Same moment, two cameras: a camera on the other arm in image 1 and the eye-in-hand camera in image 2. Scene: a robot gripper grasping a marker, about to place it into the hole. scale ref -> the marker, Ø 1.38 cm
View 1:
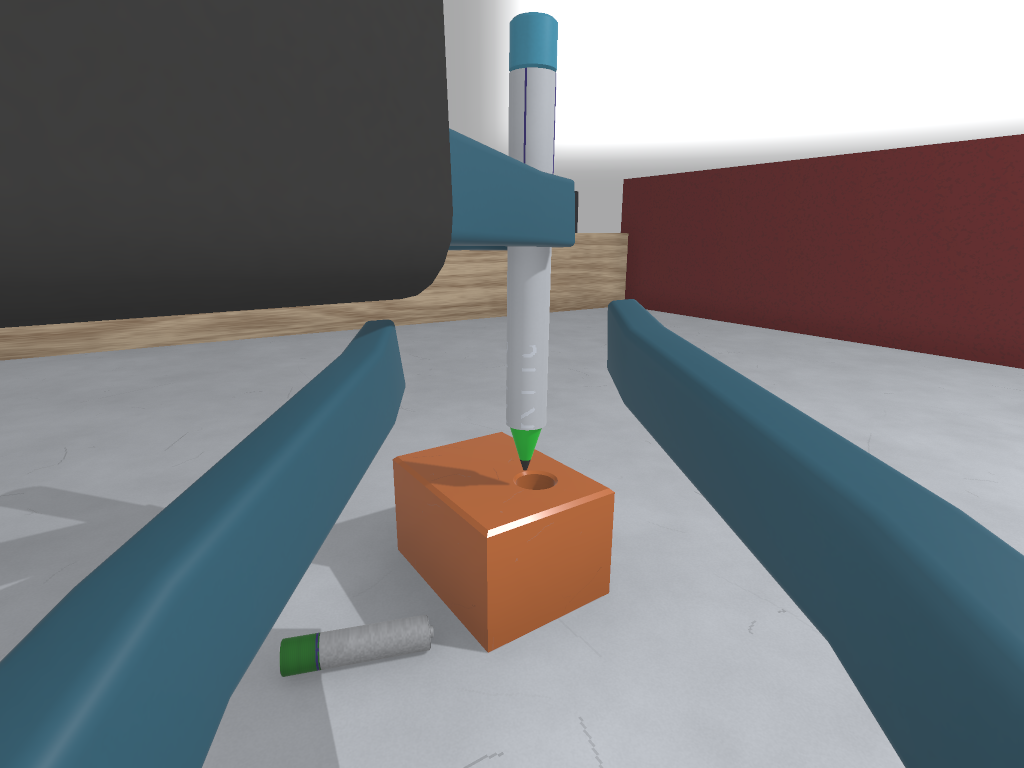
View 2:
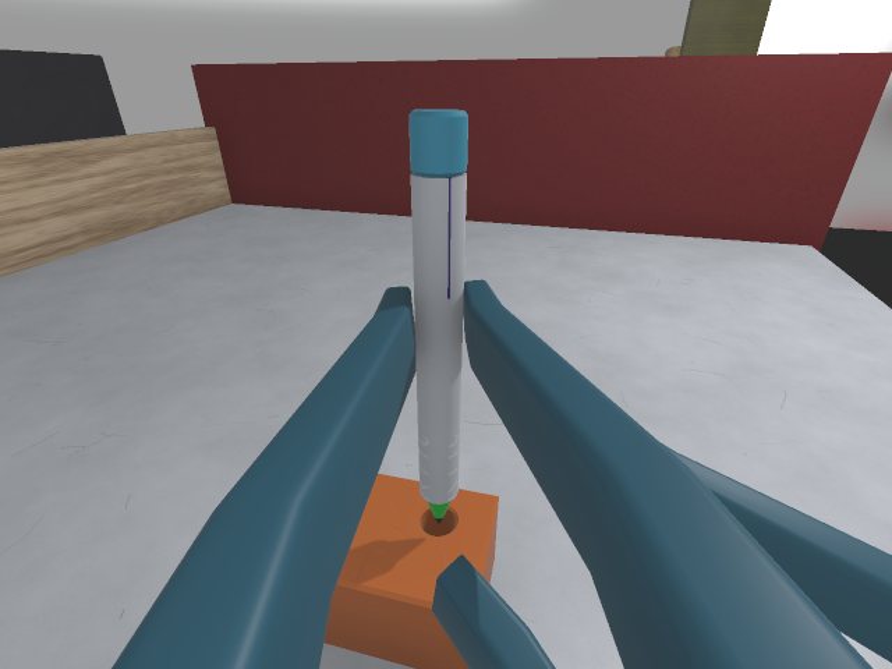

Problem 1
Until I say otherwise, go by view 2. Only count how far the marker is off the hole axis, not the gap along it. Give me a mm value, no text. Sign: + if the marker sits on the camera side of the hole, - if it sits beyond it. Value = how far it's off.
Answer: 6.6
